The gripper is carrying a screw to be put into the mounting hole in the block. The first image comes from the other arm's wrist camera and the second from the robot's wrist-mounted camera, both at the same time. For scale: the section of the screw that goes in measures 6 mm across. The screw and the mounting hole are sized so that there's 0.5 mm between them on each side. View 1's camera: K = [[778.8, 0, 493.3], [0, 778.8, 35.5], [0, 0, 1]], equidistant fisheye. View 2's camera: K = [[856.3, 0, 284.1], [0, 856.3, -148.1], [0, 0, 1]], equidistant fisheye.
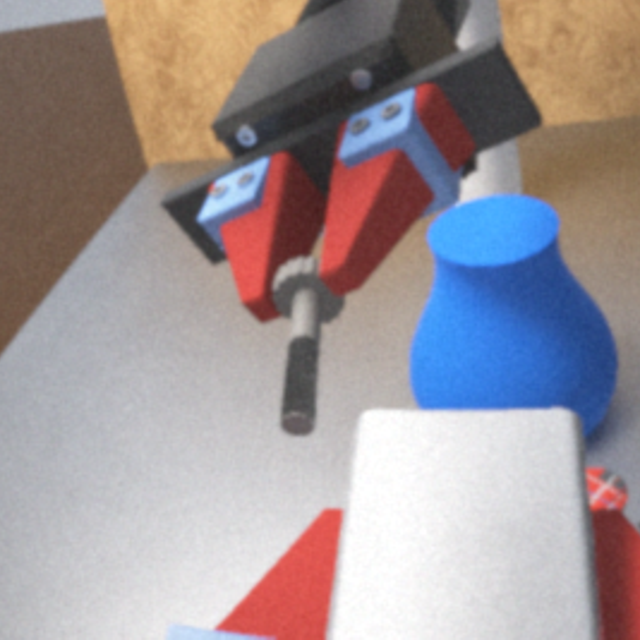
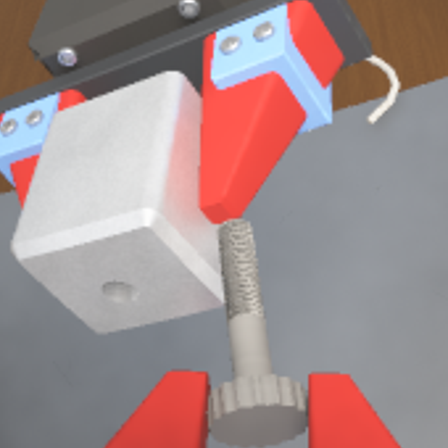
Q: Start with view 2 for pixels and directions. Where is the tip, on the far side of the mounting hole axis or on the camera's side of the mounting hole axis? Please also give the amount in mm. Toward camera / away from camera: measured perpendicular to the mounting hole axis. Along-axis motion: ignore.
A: Camera's side, 24.7 mm

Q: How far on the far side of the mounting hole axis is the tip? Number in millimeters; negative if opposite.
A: -24.7

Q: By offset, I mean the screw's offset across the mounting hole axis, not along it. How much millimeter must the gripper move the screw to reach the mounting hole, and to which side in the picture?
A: 18.7 mm to the left

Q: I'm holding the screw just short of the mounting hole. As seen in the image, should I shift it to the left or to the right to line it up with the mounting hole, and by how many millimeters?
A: To the left, 18.7 mm

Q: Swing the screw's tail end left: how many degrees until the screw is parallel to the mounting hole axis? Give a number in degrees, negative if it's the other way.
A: 8.3

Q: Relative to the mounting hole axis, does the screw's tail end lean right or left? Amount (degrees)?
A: Right, 8.3°
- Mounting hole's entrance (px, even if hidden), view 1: (482, 463)
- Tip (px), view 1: (297, 426)
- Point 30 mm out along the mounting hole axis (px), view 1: (483, 337)
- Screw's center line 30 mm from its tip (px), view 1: (307, 310)
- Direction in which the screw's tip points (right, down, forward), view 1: [0.13, 0.35, -0.93]
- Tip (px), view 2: (234, 229)
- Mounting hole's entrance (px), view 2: (119, 291)
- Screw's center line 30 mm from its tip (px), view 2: (253, 380)
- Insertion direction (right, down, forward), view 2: [0.01, -0.42, 0.91]
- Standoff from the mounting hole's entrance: 0.5 mm
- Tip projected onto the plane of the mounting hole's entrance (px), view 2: (234, 227)
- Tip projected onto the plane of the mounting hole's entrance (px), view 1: (296, 428)

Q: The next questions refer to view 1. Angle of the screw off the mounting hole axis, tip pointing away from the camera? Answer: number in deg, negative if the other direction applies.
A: -5.1

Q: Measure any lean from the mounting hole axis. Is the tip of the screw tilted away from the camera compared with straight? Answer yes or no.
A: no

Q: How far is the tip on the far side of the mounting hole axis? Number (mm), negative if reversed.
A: -3.4

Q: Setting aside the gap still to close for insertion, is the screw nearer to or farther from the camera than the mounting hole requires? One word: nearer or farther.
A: nearer
